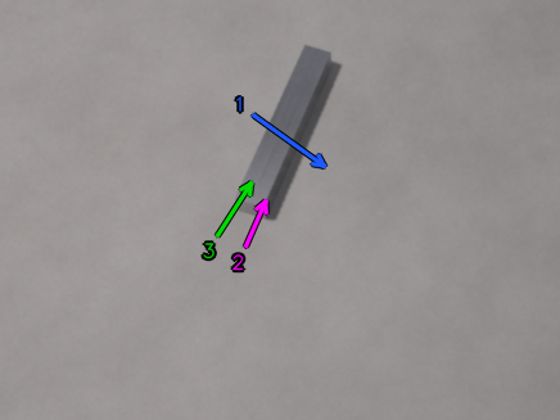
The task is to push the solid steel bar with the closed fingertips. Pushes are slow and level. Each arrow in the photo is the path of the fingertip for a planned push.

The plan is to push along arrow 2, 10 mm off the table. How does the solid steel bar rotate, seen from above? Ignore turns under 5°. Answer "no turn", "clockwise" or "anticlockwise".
no turn
